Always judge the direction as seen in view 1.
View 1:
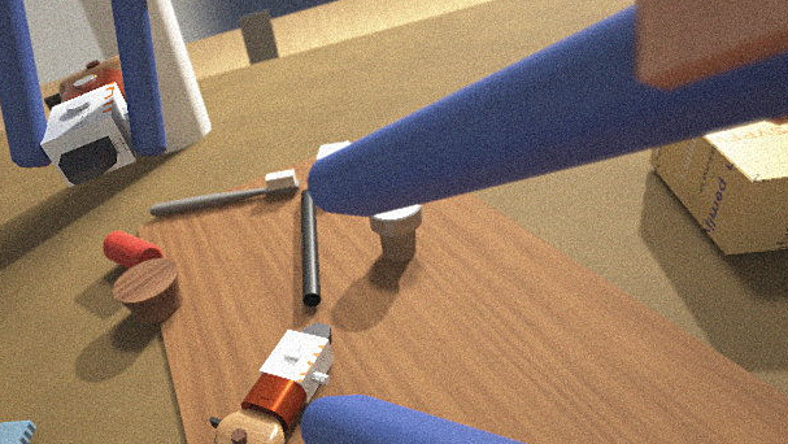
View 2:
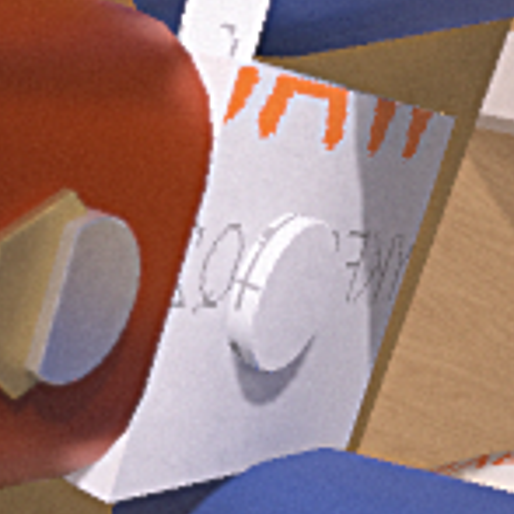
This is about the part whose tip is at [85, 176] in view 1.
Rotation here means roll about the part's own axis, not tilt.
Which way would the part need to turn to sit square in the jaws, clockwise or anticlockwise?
clockwise
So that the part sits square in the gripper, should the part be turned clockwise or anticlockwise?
clockwise
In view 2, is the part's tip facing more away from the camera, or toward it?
away
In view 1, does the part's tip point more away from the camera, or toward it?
toward
